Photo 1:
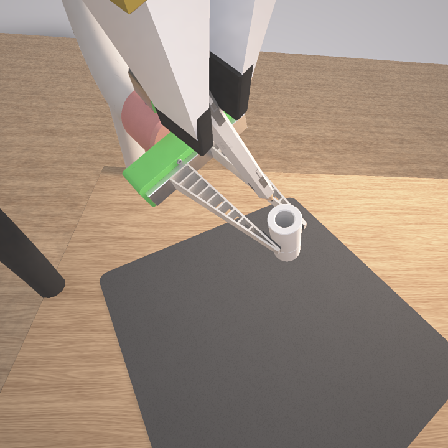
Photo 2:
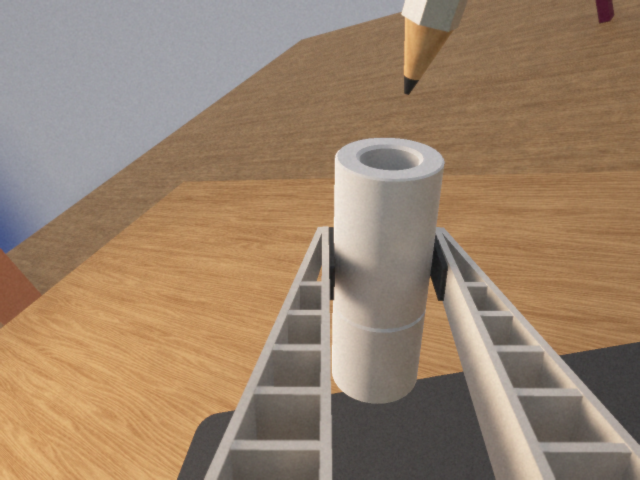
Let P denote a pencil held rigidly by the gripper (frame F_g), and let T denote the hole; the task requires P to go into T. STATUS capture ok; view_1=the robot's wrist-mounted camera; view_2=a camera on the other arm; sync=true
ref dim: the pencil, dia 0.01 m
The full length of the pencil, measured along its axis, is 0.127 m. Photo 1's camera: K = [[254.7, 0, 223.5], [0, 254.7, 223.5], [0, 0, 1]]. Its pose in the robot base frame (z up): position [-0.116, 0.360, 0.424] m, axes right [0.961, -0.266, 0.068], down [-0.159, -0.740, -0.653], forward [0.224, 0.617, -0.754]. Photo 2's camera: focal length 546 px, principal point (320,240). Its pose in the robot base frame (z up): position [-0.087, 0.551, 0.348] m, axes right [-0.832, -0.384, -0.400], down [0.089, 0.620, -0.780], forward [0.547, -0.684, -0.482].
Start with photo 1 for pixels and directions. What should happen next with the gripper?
Swing the pencil's tail end 13 degrees right and 4 degrees away from the camera, pivoting on its leading end. Shift the pencil 6.6 mm right and 5.8 mm toward the camera. Then guide it straight in.
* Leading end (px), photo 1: (271,200)
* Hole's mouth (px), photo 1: (284,218)
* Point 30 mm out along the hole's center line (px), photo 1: (282,195)
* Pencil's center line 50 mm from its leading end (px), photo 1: (241,158)
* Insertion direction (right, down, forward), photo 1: [0.24, 0.41, 0.88]
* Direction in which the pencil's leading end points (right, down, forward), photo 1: [0.44, 0.32, 0.84]
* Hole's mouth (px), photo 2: (389,156)
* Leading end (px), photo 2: (406,93)
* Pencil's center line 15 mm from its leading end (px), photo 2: (434,8)
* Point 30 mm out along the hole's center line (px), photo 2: (400,2)
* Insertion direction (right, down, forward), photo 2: [0.00, 0.85, 0.52]
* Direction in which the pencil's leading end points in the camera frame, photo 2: [-0.21, 0.78, 0.59]
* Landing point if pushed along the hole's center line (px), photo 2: (400,173)
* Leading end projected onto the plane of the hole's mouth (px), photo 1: (273,212)
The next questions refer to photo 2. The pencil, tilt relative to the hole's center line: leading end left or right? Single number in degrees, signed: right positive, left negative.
-13
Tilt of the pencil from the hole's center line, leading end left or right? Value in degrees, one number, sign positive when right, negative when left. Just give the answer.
-13
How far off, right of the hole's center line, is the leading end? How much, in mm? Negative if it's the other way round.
2.4
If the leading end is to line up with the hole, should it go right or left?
Left
